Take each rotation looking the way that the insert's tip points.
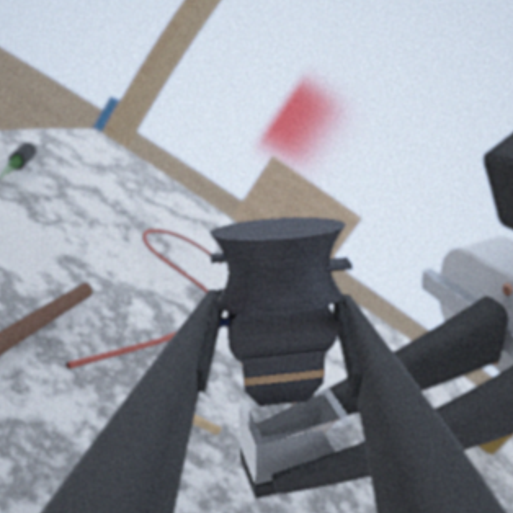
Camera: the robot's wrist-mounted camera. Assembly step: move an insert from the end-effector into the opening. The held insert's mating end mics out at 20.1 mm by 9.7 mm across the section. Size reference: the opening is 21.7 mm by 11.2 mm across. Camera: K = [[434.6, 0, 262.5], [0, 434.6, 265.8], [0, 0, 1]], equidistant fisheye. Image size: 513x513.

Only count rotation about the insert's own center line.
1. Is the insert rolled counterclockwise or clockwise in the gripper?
Counterclockwise
